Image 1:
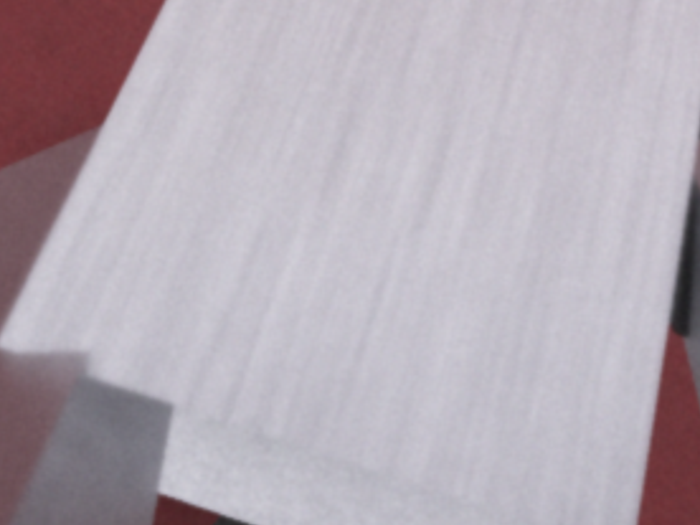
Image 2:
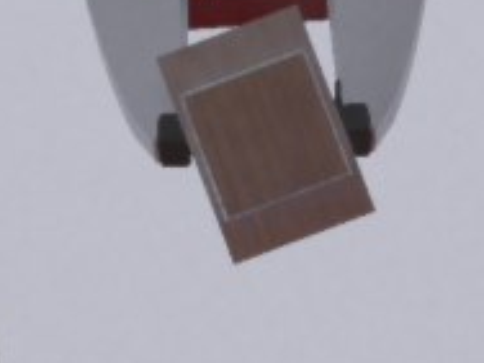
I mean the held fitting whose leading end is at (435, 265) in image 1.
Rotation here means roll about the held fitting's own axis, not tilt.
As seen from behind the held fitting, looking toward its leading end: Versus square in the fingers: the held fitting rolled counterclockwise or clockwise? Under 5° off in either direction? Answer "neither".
Clockwise

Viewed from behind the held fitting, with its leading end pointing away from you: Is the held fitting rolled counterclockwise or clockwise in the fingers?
Clockwise

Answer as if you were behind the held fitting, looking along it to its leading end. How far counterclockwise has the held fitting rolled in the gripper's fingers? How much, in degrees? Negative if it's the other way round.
-18

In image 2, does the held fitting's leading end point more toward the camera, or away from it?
Toward
